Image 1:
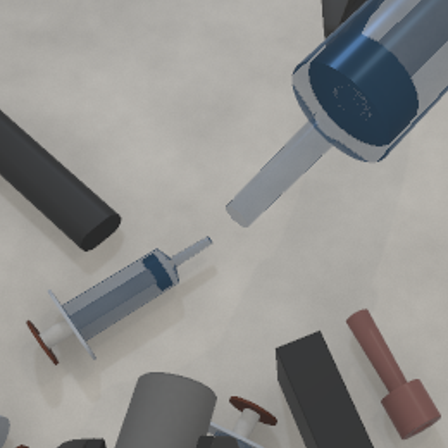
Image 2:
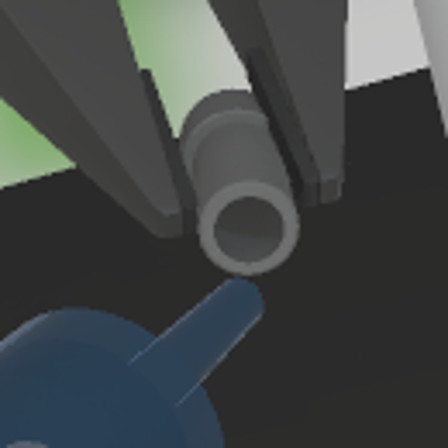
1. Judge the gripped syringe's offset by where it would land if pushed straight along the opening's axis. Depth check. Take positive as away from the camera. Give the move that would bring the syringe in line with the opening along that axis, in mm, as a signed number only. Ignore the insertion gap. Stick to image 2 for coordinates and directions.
+3.4

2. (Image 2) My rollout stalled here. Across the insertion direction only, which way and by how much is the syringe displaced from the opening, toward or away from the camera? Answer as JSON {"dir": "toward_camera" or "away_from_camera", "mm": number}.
{"dir": "toward_camera", "mm": 3.4}

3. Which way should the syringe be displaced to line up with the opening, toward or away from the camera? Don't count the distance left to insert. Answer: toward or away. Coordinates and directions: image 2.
away

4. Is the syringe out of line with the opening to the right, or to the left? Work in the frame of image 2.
left

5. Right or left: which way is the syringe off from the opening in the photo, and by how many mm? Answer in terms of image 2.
Left, 1.9 mm

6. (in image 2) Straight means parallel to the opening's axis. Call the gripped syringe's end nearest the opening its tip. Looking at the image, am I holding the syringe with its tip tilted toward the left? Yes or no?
No

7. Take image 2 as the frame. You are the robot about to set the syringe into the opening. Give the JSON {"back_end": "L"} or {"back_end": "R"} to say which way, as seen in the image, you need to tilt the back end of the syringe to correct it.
{"back_end": "R"}

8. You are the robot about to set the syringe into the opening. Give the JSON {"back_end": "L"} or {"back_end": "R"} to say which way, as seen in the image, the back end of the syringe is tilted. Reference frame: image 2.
{"back_end": "L"}
